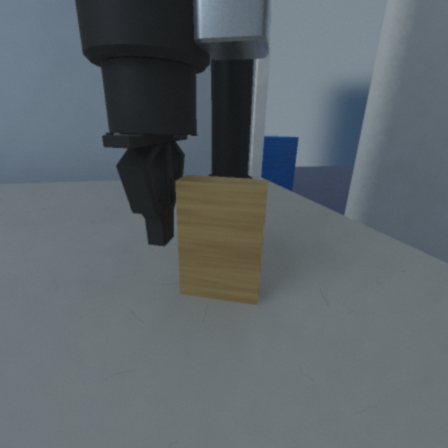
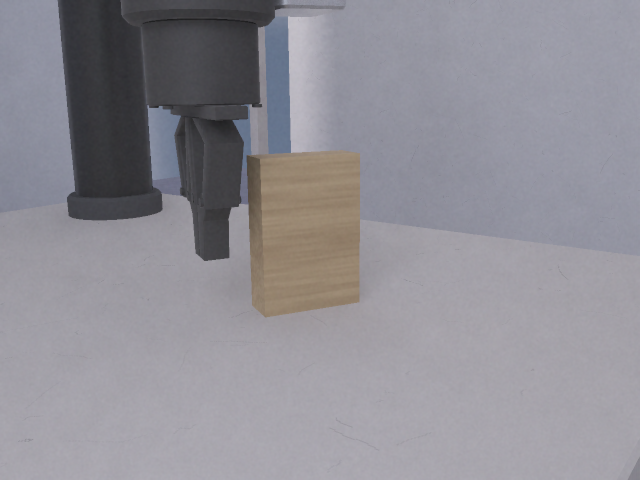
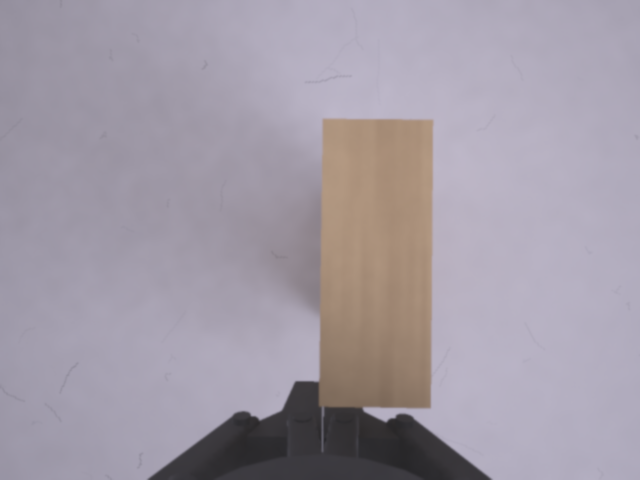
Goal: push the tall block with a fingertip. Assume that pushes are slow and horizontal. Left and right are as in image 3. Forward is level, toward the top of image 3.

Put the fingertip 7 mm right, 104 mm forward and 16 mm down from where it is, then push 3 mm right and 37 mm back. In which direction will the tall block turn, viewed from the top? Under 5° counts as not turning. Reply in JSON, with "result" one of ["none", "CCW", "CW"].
{"result": "none"}
